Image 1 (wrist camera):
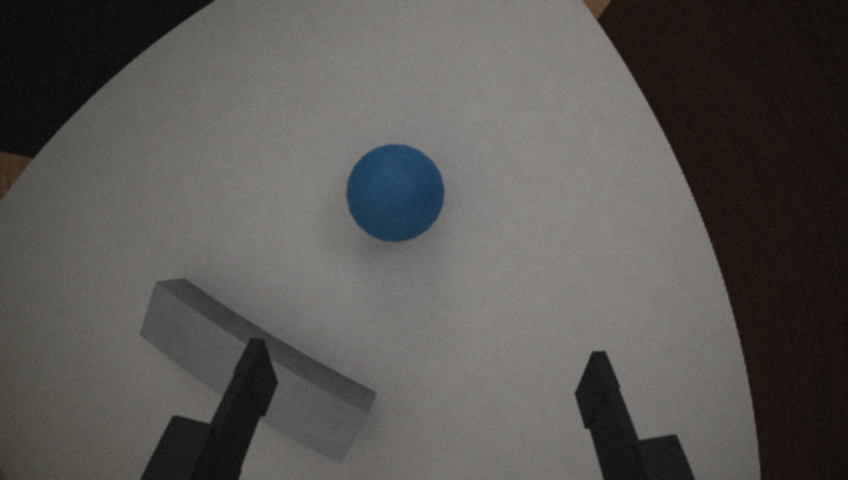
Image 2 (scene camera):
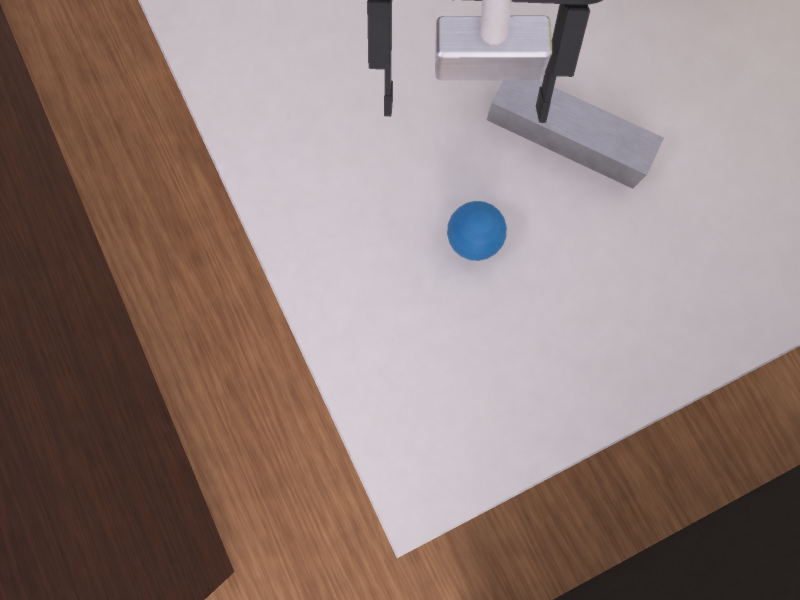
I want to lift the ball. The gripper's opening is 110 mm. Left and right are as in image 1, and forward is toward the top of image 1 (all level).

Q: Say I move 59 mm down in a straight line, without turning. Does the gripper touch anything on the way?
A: No.
